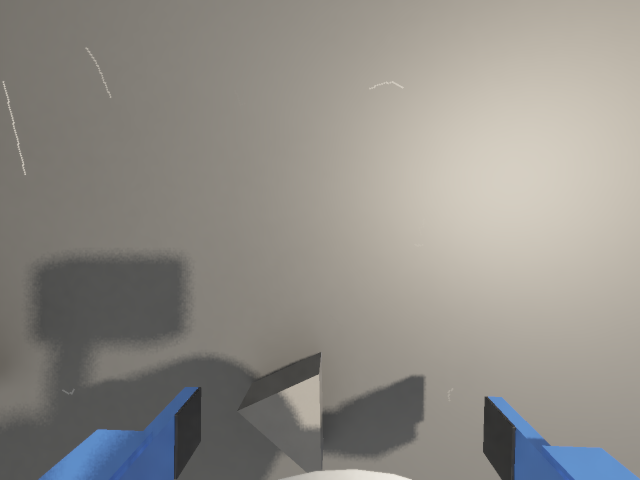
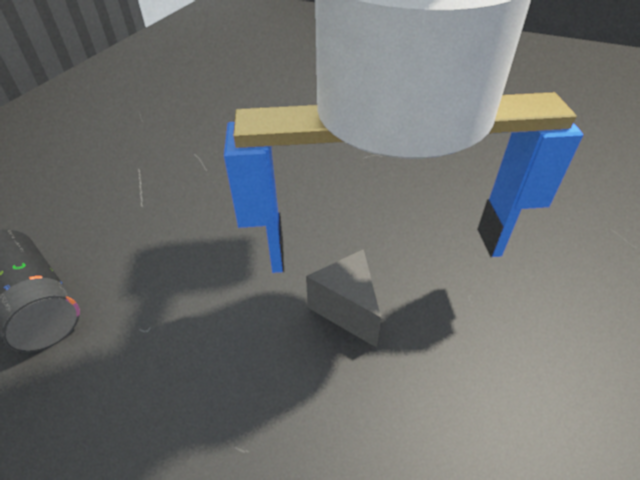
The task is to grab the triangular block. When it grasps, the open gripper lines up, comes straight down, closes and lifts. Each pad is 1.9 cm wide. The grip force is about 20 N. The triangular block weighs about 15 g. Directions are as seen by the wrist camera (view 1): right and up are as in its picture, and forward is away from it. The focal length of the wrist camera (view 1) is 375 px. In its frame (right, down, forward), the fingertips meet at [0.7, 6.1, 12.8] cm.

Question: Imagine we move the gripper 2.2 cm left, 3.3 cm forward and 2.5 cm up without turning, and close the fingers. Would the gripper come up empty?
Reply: Yes

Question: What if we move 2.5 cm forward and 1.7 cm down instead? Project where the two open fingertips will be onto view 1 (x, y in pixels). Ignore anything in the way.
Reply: [220, 427] and [456, 436]
